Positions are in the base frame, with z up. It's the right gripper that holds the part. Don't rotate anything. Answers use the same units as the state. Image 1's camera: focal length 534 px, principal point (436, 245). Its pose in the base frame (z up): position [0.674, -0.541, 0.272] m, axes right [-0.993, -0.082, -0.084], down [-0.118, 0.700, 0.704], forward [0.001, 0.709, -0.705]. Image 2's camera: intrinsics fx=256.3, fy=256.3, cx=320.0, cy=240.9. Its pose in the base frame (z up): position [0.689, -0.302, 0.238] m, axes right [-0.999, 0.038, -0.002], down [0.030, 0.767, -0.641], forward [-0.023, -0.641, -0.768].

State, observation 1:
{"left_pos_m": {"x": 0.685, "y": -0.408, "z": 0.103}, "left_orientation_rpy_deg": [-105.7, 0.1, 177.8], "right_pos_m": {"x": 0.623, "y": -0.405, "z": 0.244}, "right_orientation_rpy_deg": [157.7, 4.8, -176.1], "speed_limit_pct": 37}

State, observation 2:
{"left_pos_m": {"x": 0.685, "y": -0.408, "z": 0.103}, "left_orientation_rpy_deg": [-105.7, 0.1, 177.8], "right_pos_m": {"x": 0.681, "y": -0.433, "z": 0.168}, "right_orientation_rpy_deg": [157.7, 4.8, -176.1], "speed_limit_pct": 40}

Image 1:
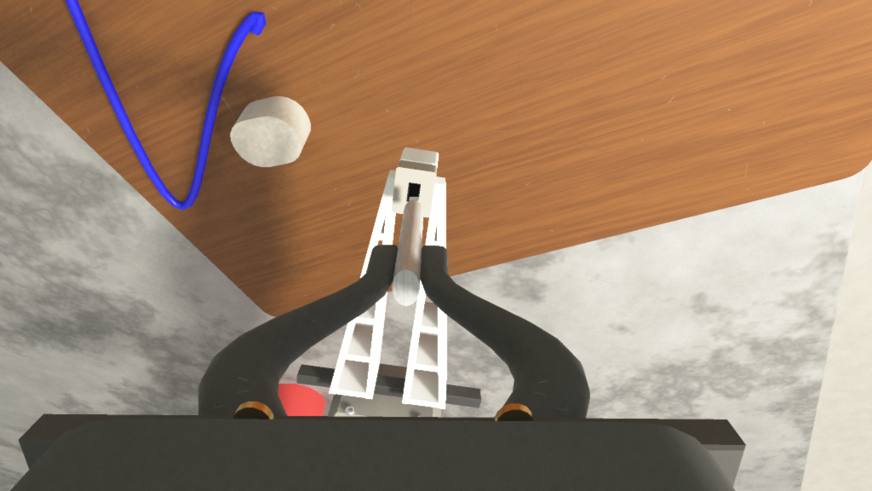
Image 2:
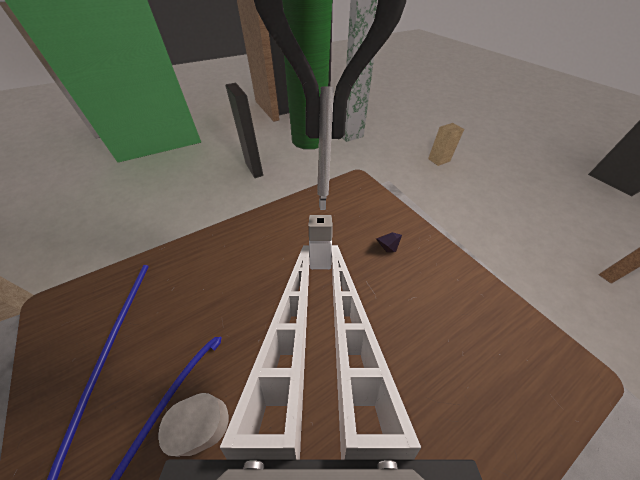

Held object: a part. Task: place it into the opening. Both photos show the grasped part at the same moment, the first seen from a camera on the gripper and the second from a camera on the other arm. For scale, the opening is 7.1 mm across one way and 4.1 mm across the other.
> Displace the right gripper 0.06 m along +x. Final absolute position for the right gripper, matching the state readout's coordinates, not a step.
{"x": 0.741, "y": -0.433, "z": 0.168}

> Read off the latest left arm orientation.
[-105.7, 0.1, 177.8]
